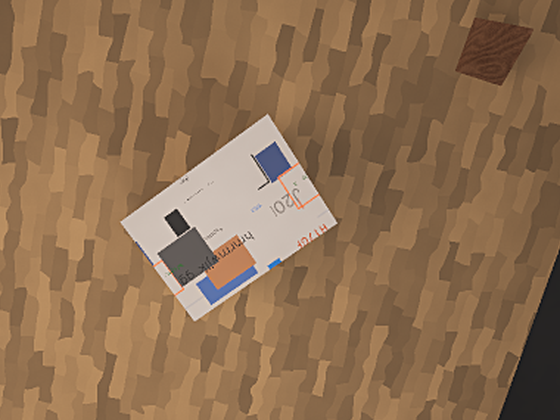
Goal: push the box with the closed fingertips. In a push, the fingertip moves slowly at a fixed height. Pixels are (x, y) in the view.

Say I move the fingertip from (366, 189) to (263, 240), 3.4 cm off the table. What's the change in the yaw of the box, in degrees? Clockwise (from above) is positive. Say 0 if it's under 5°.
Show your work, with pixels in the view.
In the view, it goes mostly left.
The center of mass is at (225, 218).
The push's line passes below the center of mass.
Pushing left, below the center of mass, turns it clockwise.
Answer: 27
